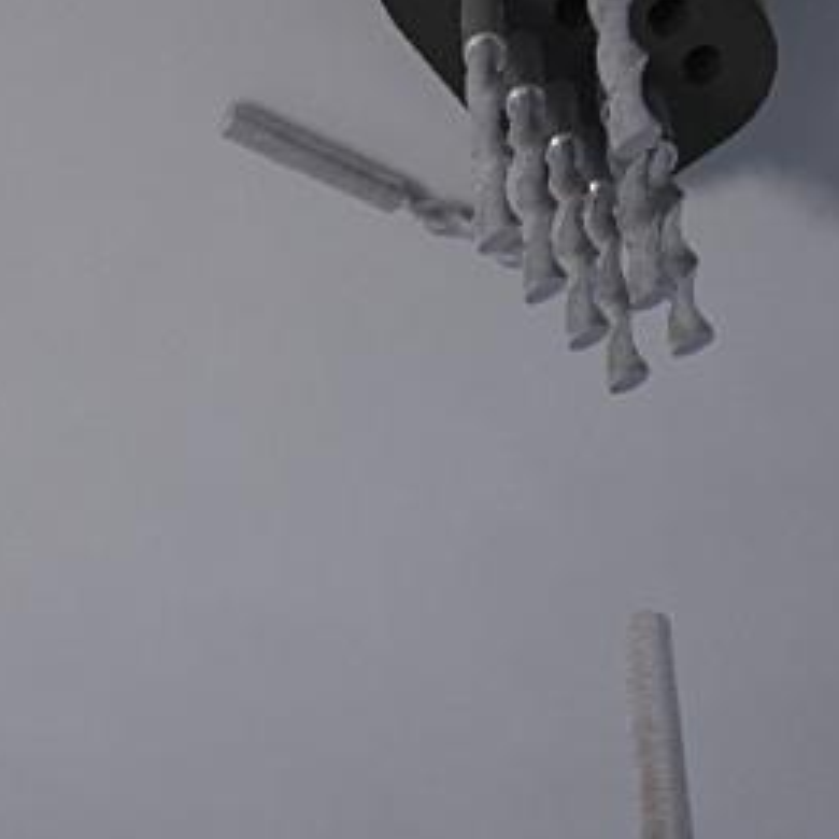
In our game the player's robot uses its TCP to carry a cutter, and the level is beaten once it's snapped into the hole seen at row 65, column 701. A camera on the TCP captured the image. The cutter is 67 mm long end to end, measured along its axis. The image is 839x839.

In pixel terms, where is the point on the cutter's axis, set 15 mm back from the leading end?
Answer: (655, 734)

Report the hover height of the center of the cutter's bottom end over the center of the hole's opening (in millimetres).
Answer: 85

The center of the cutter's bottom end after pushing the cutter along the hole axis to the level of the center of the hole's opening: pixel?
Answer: (581, 169)

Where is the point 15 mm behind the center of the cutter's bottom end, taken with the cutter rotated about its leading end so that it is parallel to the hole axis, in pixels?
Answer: (660, 735)

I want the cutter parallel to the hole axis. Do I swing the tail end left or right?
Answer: Right

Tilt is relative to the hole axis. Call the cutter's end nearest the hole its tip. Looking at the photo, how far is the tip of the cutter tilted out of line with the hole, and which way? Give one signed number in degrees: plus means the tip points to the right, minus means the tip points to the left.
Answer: 1.6°

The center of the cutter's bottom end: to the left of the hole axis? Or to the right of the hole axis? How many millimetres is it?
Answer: 19 mm left

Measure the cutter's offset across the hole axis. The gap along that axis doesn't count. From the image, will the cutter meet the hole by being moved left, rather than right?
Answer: No

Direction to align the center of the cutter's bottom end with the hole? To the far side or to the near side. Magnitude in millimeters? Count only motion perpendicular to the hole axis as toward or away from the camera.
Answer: 10 mm to the near side

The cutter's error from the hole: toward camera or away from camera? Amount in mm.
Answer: Away from camera, 10 mm.
